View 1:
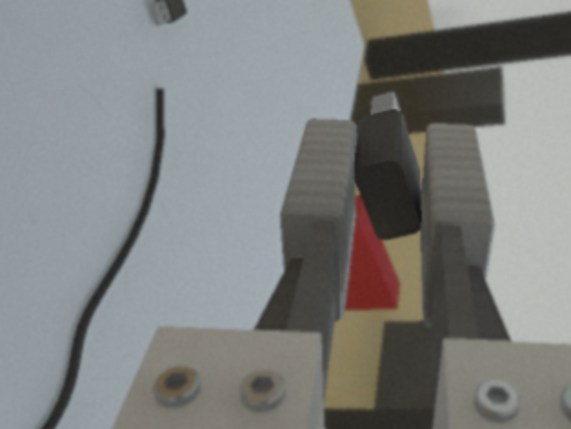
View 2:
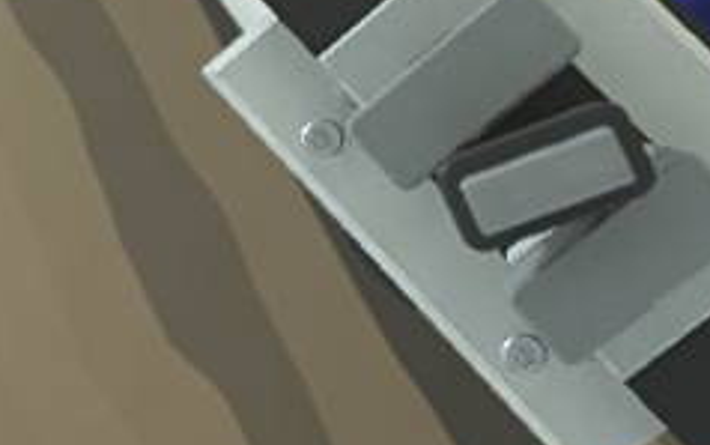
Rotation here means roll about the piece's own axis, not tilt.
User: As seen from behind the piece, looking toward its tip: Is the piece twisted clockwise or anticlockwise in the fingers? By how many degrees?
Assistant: 19° anticlockwise
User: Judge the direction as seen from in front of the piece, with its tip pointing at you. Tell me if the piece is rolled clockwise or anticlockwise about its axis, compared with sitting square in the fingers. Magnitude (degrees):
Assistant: 19° clockwise
